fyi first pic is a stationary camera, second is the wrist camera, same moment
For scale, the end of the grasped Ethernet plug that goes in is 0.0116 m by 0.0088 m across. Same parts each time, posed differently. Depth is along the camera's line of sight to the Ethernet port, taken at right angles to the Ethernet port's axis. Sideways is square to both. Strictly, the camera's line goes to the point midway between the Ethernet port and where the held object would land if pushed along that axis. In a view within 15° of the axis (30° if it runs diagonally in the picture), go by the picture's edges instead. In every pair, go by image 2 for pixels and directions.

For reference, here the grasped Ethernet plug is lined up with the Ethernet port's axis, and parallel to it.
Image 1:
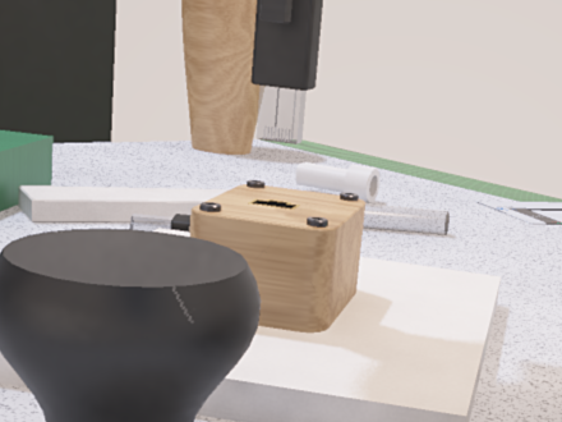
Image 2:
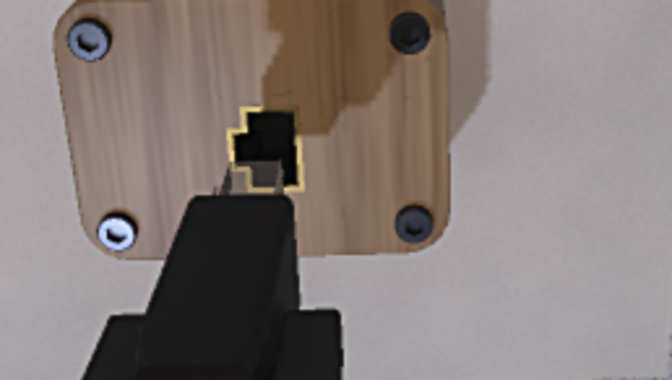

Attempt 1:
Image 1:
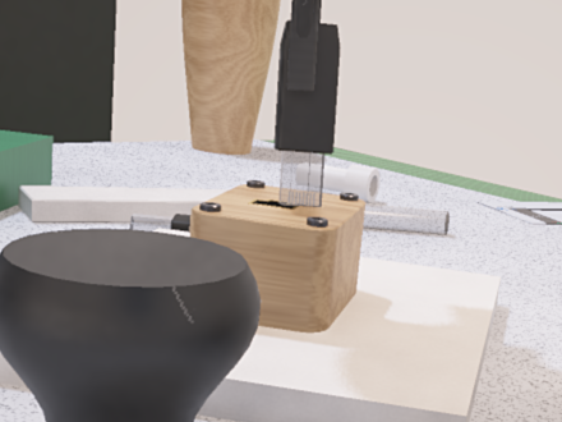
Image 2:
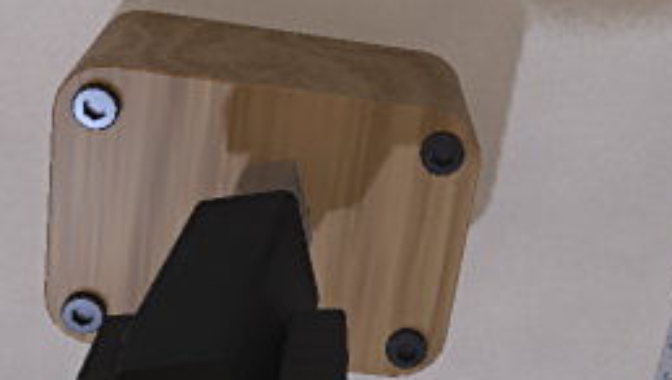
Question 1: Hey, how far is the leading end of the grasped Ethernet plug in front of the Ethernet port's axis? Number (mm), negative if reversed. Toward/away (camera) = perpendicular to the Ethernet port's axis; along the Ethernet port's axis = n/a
7.6
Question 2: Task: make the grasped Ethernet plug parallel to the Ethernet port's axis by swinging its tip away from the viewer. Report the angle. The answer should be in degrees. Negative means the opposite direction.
3
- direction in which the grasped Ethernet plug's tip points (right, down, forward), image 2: [0.04, -0.43, 0.90]
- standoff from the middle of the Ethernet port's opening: 0.8 mm

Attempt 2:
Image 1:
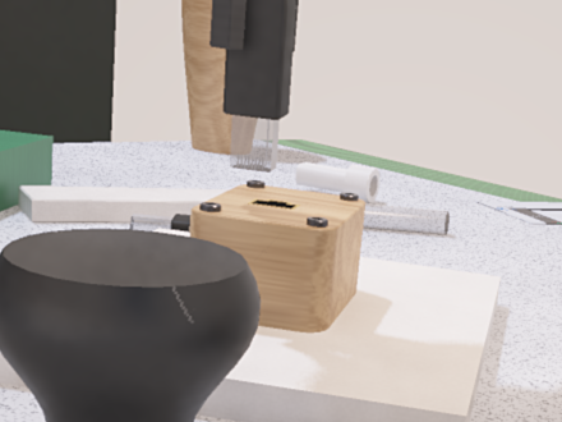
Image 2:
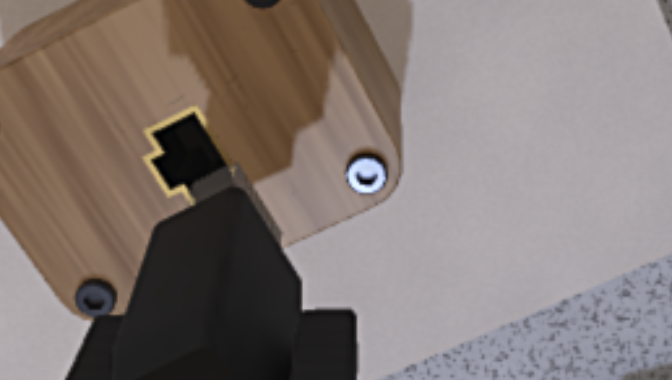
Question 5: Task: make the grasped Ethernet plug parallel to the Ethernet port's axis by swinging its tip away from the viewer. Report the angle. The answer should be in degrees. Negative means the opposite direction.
-3
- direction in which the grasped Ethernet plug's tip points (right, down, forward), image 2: [-0.09, -0.40, 0.91]
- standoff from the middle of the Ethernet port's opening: 10.3 mm

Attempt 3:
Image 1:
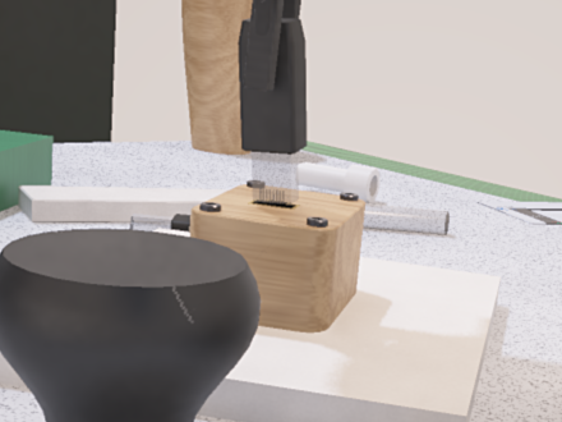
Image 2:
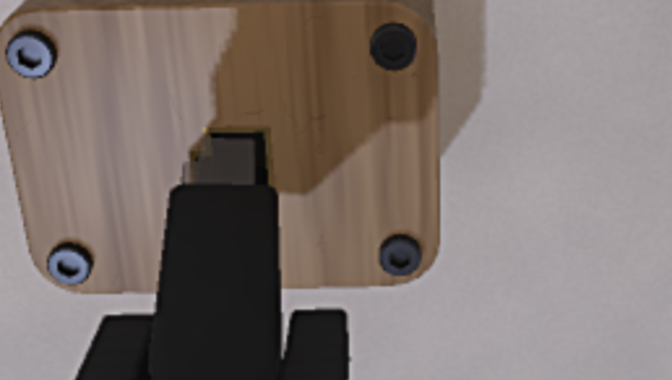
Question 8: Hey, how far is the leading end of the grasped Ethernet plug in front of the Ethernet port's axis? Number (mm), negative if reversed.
-0.5
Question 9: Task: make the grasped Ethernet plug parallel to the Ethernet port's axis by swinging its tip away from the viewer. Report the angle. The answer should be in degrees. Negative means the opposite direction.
2
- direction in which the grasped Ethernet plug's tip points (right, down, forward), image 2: [-0.13, -0.53, 0.84]
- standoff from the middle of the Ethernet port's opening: 0.9 mm

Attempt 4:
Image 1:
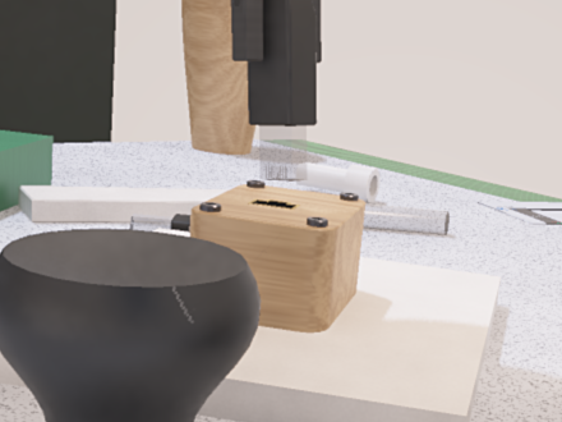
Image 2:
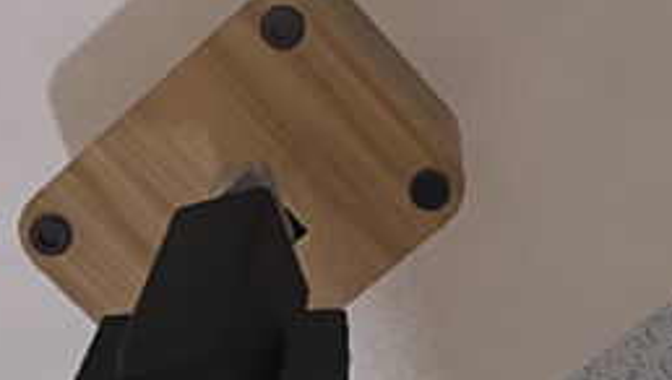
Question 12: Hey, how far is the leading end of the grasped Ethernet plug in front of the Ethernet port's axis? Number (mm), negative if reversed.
4.4
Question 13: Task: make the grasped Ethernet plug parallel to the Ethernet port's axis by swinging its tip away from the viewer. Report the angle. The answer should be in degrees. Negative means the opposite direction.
6
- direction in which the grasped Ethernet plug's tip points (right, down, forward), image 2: [-0.04, -0.43, 0.90]
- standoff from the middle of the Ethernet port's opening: 7.9 mm

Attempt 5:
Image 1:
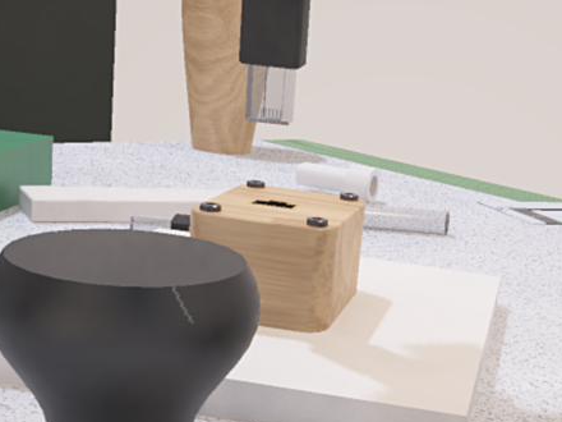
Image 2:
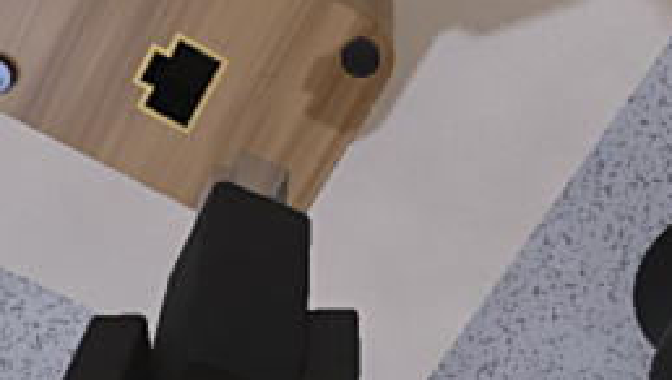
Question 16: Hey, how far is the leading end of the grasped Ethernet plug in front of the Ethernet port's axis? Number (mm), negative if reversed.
-1.4
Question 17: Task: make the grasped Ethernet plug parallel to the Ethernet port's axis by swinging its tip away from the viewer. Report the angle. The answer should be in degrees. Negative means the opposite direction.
0
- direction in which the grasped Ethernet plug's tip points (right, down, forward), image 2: [-0.09, -0.46, 0.89]
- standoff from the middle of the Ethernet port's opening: 24.7 mm
